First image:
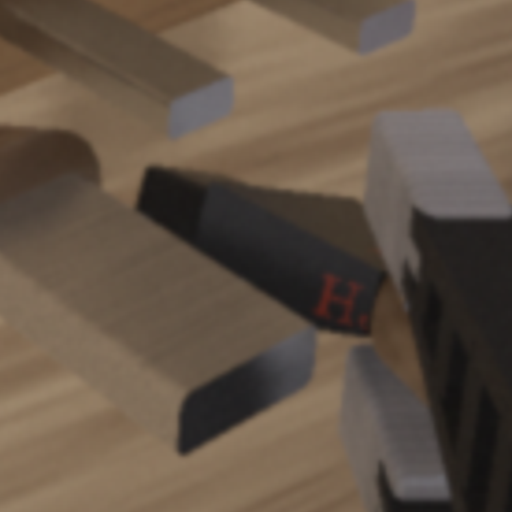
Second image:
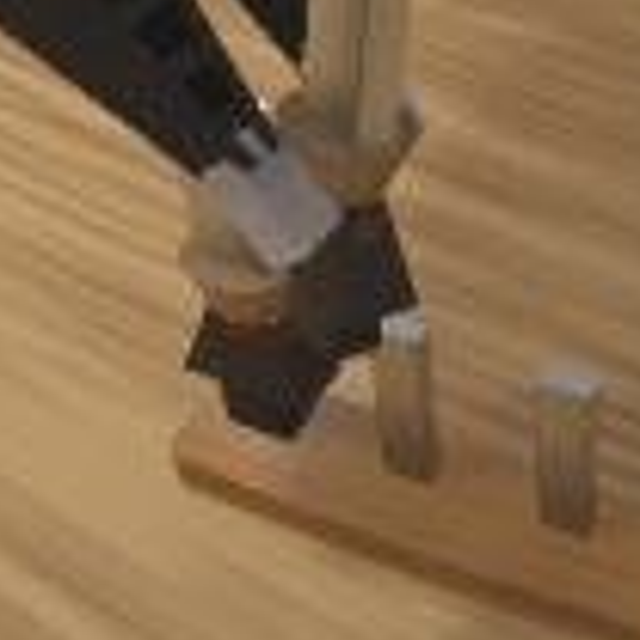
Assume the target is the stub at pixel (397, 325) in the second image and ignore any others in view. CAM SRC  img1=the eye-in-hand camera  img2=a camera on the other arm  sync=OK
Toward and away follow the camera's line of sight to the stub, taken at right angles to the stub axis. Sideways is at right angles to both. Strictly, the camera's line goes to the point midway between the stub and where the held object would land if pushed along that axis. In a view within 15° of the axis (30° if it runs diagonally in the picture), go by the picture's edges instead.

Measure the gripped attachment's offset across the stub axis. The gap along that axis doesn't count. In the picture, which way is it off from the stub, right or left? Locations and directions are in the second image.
left

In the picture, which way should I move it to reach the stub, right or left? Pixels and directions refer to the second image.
right

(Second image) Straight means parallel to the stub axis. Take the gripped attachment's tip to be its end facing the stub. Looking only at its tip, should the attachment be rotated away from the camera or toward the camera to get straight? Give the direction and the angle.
Away from the camera, 2°

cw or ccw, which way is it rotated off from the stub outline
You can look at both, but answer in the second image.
cw

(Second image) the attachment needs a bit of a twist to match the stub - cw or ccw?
ccw

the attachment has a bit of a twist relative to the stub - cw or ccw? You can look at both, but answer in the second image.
cw

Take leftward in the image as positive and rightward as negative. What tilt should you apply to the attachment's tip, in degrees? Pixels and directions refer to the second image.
-9°

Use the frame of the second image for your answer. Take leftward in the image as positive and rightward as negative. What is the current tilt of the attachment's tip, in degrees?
9°

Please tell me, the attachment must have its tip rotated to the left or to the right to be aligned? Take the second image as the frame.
To the right.

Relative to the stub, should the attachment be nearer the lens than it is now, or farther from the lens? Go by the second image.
Farther

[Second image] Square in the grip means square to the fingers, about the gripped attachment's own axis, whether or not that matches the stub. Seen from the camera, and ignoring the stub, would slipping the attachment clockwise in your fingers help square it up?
No

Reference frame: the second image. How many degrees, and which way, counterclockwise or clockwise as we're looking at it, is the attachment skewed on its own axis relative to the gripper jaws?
27 degrees clockwise

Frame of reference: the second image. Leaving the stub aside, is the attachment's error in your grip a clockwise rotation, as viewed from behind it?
Yes
